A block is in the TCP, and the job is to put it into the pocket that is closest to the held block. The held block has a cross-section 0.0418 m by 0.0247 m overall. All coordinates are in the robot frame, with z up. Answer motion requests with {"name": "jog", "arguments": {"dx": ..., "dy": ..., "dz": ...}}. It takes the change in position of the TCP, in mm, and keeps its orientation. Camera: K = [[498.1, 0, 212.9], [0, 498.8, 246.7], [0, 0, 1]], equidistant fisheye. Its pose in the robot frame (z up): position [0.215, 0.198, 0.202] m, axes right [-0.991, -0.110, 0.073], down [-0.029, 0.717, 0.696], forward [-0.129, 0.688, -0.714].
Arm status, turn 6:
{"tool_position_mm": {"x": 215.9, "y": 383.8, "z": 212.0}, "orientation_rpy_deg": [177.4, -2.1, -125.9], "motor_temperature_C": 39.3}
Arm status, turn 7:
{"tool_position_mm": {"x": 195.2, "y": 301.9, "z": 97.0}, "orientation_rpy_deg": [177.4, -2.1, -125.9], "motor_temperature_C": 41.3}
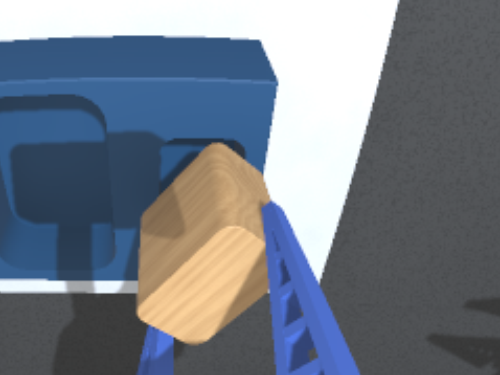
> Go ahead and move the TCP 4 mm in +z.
{"name": "jog", "arguments": {"dx": 0.0, "dy": 0.0, "dz": 4.0}}

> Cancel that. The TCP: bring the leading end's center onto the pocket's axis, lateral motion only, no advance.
{"name": "jog", "arguments": {"dx": 0.0, "dy": 1.1, "dz": 0.0}}

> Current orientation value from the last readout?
[177.4, -2.1, -125.9]
